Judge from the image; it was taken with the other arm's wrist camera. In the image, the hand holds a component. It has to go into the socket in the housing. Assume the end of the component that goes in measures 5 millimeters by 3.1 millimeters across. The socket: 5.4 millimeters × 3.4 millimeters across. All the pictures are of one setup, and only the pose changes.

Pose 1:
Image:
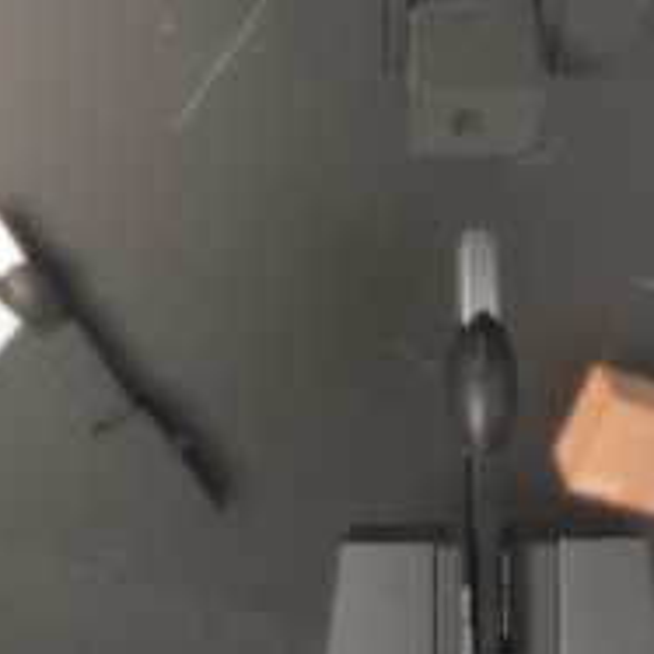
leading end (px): (477, 236)

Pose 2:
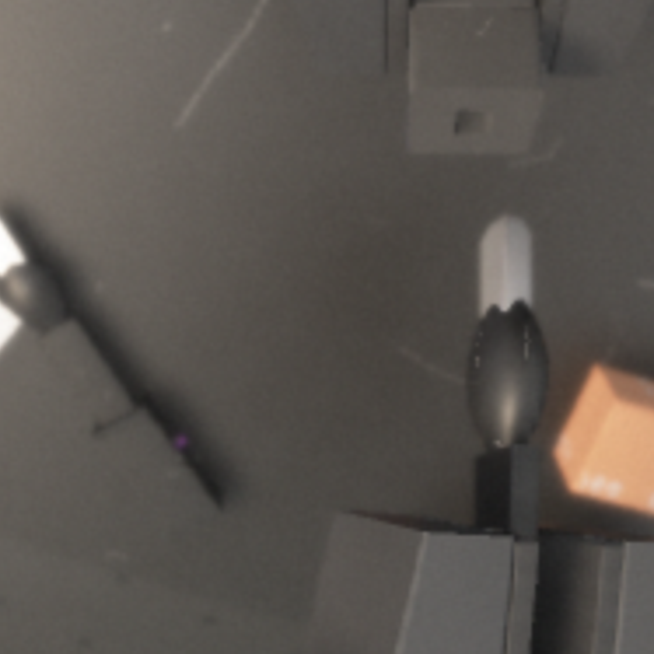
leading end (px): (507, 222)

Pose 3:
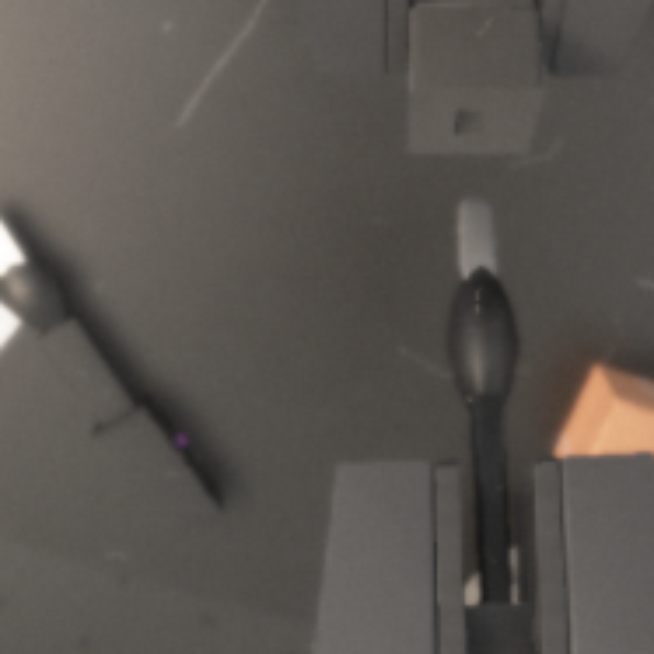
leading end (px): (474, 206)

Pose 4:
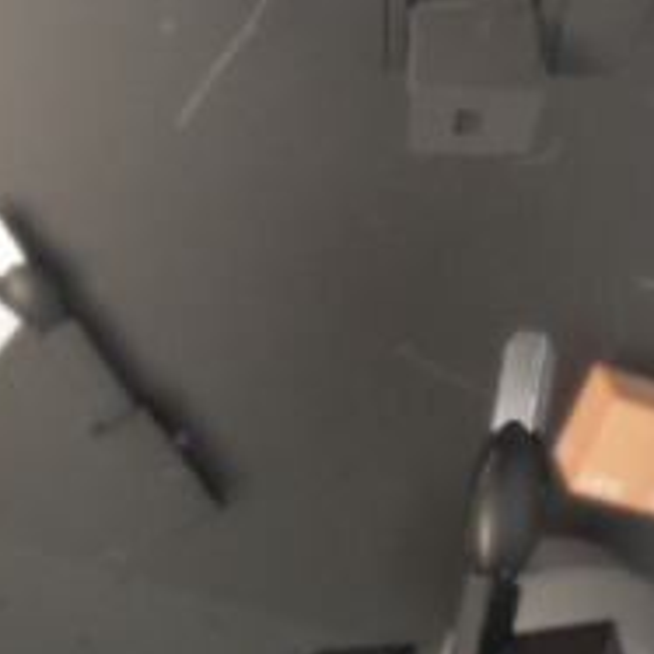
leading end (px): (535, 337)

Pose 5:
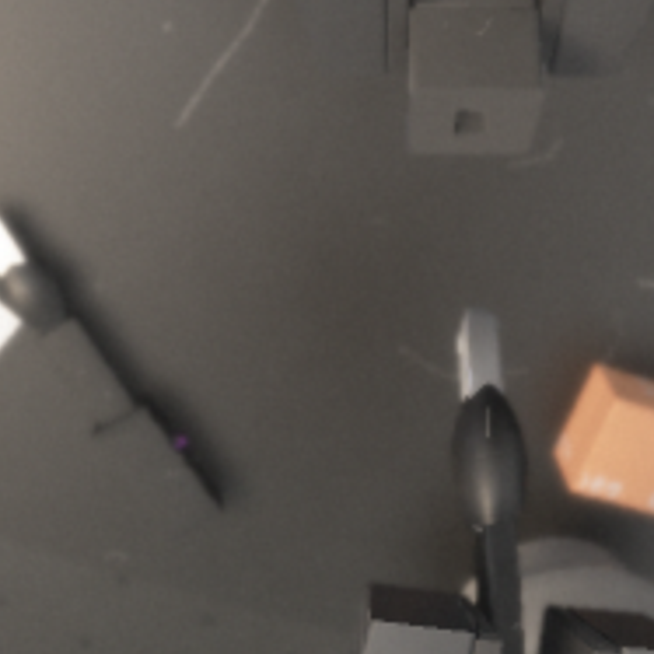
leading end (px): (476, 316)

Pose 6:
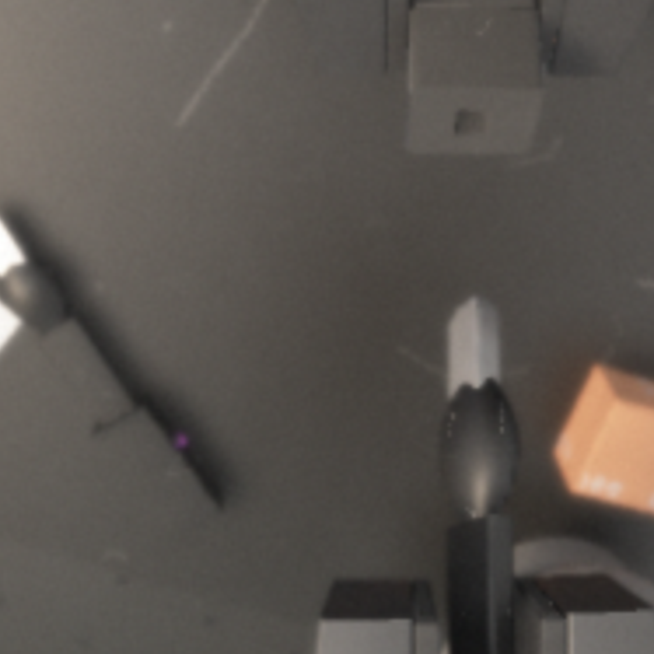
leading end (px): (475, 305)

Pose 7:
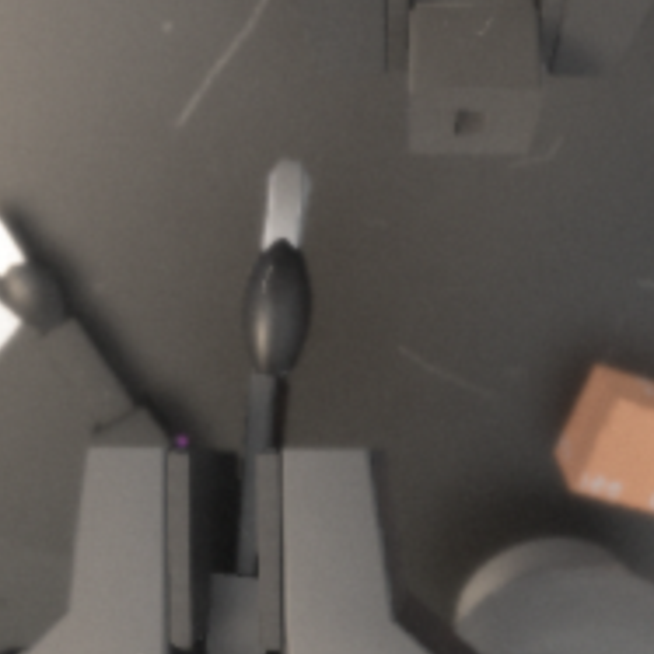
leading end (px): (293, 165)

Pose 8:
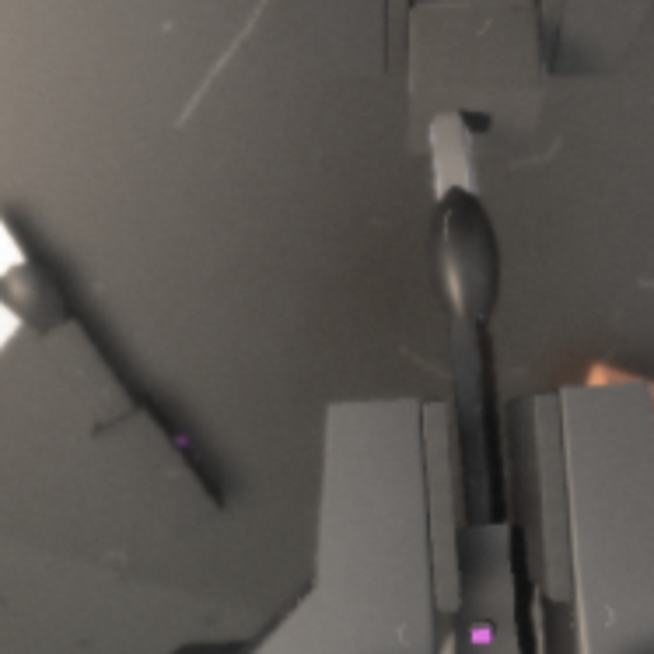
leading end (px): (450, 119)
